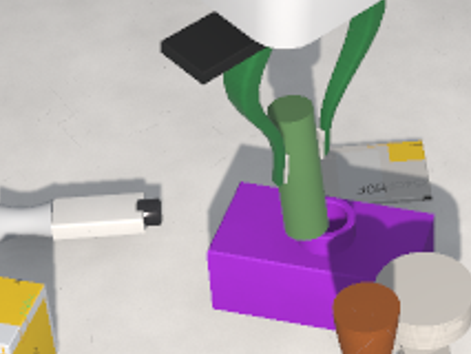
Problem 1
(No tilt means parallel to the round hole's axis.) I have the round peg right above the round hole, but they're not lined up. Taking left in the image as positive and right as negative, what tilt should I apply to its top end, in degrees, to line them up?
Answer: -3.9°
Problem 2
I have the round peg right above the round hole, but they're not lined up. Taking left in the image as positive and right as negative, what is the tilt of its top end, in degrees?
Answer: 3.9°
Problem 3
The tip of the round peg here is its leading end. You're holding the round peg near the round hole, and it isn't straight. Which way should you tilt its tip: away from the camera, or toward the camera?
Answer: away
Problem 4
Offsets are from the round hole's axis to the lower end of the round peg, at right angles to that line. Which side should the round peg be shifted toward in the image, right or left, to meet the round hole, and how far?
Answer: Right, 8 mm
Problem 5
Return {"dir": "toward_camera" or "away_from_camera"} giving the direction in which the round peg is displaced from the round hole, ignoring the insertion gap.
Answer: {"dir": "toward_camera"}
